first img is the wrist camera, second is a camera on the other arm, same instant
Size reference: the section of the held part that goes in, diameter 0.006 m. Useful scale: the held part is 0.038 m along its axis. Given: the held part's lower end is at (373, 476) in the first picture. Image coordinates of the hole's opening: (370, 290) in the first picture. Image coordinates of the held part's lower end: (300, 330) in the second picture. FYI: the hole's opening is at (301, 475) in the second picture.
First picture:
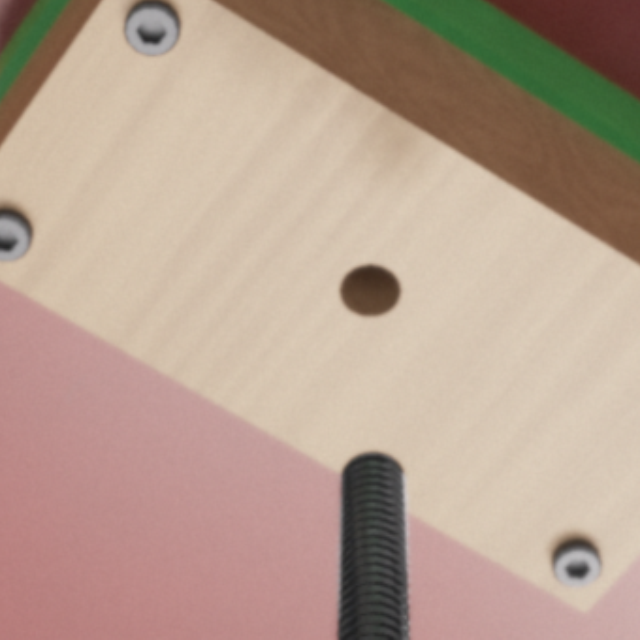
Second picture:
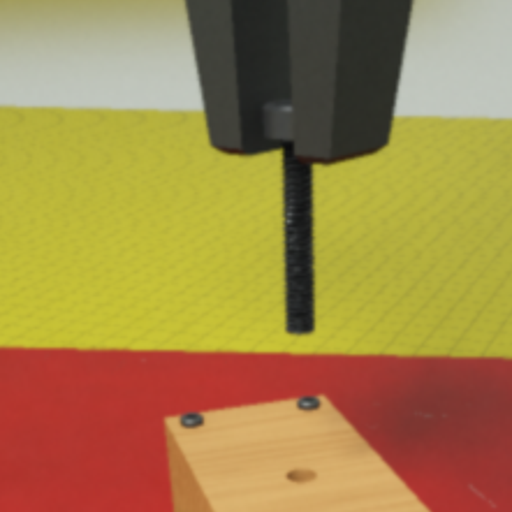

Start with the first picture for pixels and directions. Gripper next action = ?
It's lined up and straight, so guide it straight in.
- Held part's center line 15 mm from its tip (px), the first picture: (373, 596)
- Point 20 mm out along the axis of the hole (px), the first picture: (371, 408)
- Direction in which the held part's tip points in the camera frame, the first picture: [0.02, -0.34, 0.94]
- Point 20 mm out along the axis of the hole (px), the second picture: (300, 382)
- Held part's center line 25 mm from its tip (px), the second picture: (297, 187)
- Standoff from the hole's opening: 30.1 mm
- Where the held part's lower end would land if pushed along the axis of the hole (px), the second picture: (302, 475)
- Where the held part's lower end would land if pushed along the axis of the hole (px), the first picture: (371, 289)
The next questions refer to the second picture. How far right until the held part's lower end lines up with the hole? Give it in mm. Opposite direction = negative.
-0.2
